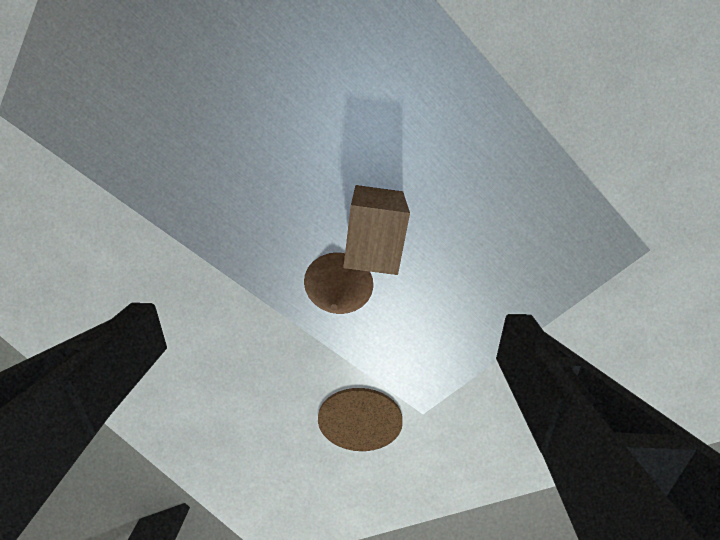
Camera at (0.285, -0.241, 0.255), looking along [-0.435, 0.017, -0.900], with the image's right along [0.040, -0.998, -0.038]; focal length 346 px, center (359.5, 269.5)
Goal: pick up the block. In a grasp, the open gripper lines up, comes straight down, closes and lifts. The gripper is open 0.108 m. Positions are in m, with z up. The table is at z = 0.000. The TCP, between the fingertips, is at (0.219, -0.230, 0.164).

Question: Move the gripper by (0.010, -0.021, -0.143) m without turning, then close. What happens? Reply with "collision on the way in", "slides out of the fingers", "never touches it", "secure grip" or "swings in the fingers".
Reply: secure grip

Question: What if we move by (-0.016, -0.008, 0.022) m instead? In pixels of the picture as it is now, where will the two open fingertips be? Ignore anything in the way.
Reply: (160, 418) and (543, 433)

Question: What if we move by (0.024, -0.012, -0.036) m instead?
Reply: (232, 223) and (515, 229)

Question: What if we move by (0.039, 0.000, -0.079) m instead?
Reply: (236, 164) and (463, 168)

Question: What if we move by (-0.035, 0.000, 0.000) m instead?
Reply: (182, 405) and (478, 417)
